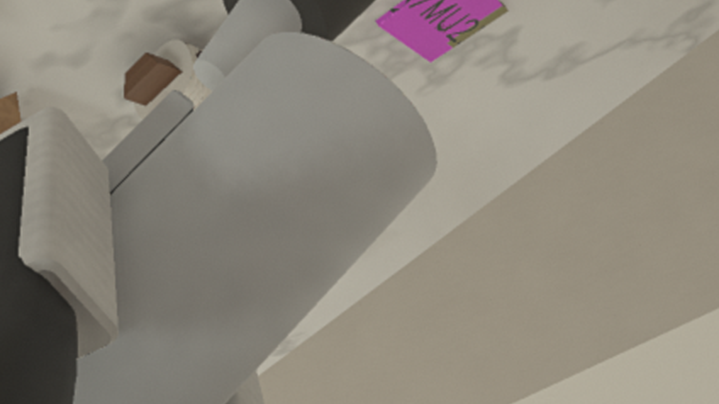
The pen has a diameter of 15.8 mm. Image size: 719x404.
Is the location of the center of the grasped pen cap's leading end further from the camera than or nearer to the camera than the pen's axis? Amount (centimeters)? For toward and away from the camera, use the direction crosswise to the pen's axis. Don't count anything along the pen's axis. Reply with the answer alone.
Nearer, 1.54 cm

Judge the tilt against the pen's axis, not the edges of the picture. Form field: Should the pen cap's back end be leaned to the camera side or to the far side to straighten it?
The back end should be leaned 6.4° to the camera side.

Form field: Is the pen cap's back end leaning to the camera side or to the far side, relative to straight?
The back end leans 6.4° to the far side.

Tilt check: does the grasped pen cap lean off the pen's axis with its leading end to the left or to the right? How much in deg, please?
Right, 0.8°

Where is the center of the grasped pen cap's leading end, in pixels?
(340, 112)

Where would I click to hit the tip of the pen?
(210, 76)

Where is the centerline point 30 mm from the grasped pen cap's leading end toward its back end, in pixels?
(111, 353)

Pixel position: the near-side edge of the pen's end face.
(216, 67)

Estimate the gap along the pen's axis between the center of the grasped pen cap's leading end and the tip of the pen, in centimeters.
0.28 cm

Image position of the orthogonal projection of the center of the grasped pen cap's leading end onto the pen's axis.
(194, 92)

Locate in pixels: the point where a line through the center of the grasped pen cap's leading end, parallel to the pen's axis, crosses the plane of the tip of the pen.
(358, 91)
